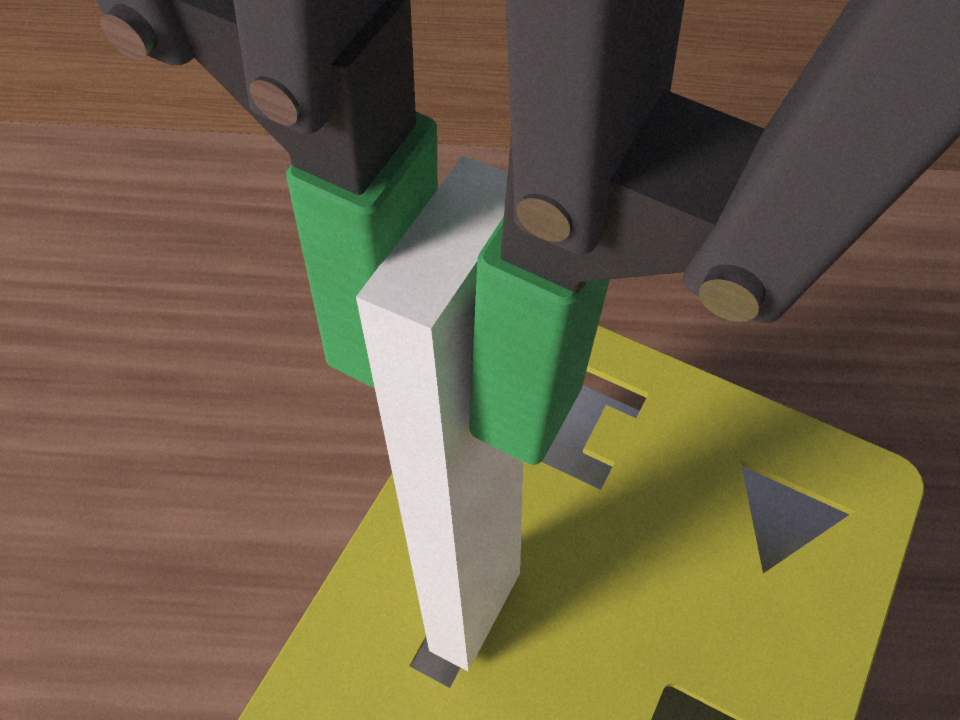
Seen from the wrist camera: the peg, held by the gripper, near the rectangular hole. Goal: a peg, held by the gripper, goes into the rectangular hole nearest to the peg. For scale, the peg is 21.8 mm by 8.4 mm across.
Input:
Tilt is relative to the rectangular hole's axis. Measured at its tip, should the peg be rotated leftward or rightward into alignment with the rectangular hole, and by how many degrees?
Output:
Leftward, 1.9°
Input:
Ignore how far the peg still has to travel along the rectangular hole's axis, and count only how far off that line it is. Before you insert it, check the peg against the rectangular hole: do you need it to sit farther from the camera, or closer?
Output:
Closer
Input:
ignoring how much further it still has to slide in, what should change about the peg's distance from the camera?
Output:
make it closer
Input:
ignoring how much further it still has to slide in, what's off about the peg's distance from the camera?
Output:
it's too far
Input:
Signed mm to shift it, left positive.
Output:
4 mm
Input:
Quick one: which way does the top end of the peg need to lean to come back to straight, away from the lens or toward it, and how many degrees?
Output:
Toward the lens, 2.9°
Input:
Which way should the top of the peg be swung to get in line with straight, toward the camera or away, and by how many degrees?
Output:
Toward the camera, 2.9°
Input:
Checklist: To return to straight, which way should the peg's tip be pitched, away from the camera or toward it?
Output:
The tip should be pitched 2.9° away from the camera.
